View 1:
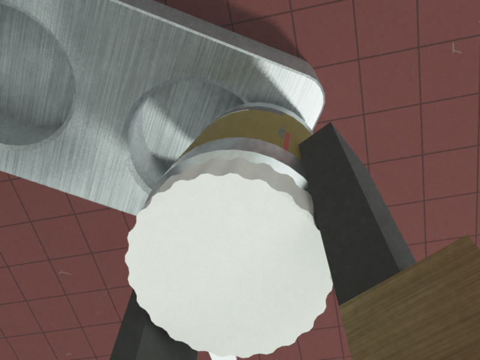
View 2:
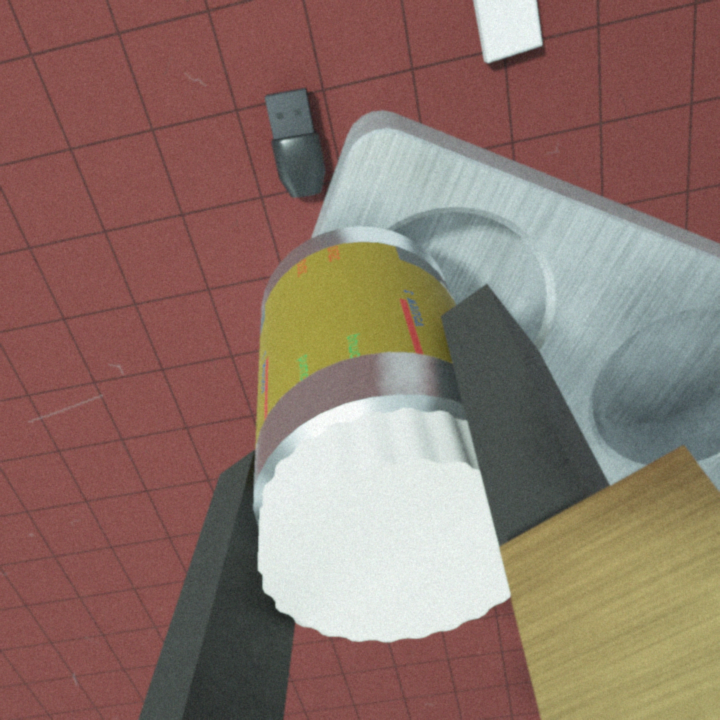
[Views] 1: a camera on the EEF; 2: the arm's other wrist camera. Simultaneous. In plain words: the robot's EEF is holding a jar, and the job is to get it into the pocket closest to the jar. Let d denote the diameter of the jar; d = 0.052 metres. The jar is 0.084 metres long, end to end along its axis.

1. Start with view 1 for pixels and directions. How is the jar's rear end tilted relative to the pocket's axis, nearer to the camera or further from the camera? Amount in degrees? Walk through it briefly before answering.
Leading end at [258, 164]
50 mm back along its center line: [243, 213]
If it were straight, that would be at [258, 231]
The difference has a component of 13.9 px nearer to the camera
At about 2.78 px/mm, that's 13.9 / 2.78 = 5.0 mm
Its rear end leans asin(5.0 / 50) = 6° that way, so its leading end points further from the camera
Final answer: 6° nearer
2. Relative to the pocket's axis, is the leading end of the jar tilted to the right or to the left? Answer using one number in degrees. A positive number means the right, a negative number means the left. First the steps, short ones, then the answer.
Leading end at [258, 164]
50 mm back along its center line: [243, 213]
If it were straight, that would be at [258, 231]
The difference has a component of 17.7 px to the left
At about 3.23 px/mm, that's 17.7 / 3.23 = 5.5 mm
Its rear end leans asin(5.5 / 50) = 6° that way, so its leading end points to the right
Final answer: +6
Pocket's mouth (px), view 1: [195, 150]
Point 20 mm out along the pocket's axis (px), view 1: [188, 170]
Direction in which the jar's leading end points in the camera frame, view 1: [0.13, -0.33, 0.93]
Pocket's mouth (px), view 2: [447, 312]
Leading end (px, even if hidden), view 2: [355, 310]
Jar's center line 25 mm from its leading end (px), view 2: [365, 362]
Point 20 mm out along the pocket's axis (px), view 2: [457, 344]
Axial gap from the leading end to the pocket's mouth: 6.0 mm
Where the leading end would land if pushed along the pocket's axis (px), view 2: [355, 302]
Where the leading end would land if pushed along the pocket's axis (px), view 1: [258, 158]
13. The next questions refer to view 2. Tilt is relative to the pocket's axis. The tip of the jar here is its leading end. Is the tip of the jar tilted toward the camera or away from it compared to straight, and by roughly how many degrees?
Toward the camera, 8°
